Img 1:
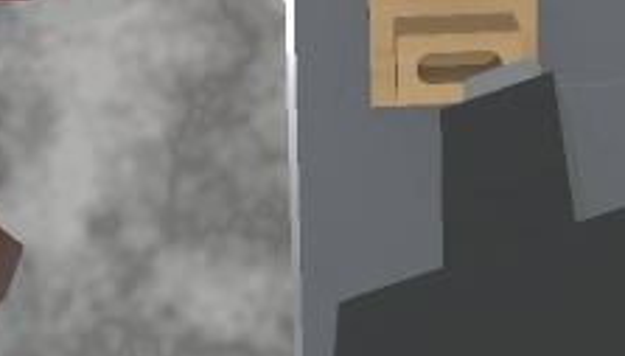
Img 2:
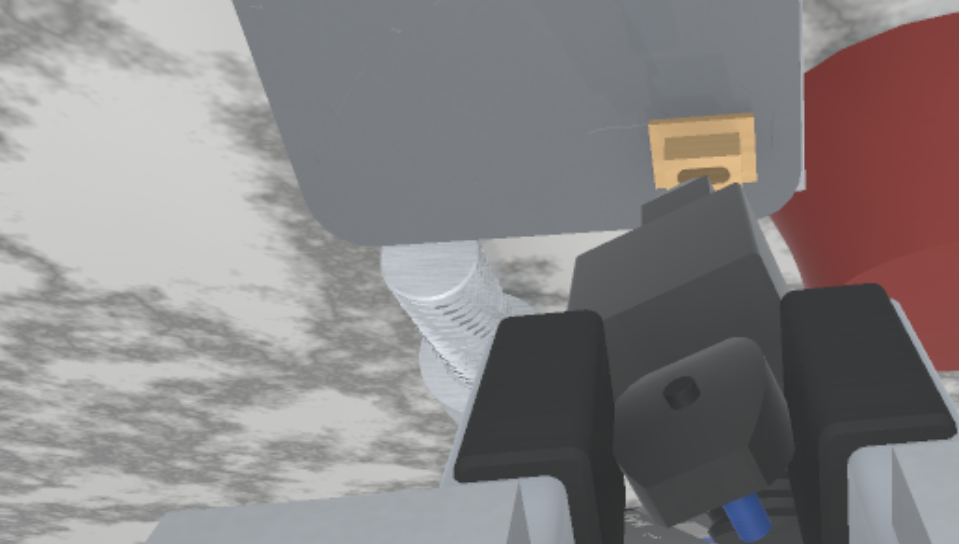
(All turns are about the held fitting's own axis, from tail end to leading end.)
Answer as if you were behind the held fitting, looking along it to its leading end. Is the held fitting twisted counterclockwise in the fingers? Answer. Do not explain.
Yes
